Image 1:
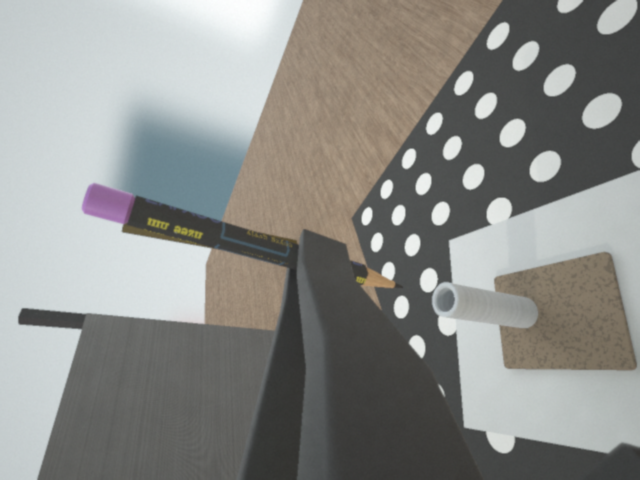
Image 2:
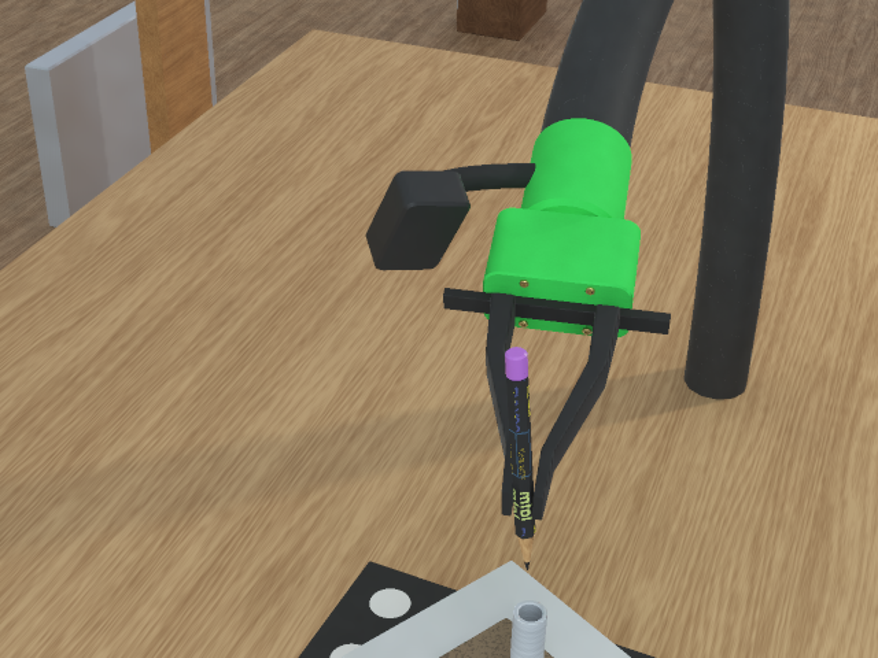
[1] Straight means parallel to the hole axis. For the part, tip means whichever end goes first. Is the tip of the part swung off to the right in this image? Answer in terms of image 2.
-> Yes.

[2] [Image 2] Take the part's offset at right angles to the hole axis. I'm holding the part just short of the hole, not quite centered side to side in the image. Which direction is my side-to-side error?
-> Leftward.

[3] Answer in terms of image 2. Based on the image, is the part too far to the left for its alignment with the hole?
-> Yes

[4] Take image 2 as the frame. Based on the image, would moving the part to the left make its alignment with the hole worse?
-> Yes
